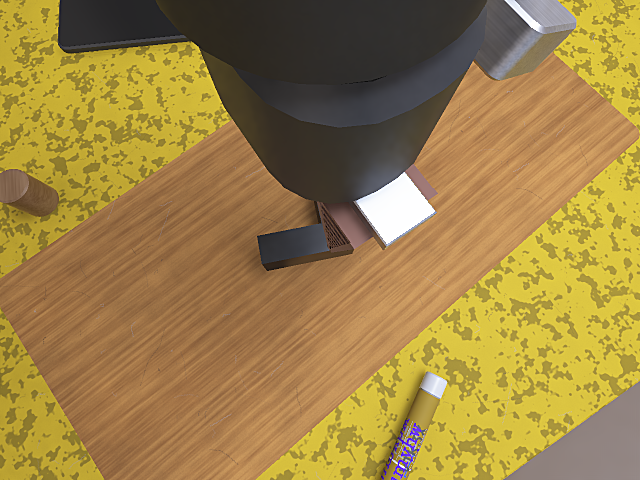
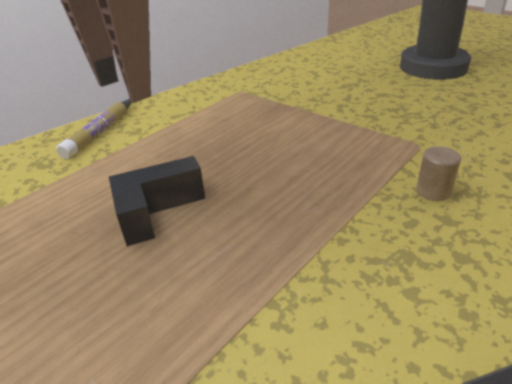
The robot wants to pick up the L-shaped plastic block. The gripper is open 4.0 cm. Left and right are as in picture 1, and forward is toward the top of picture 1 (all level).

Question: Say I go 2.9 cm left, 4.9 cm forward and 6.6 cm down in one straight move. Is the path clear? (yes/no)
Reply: yes
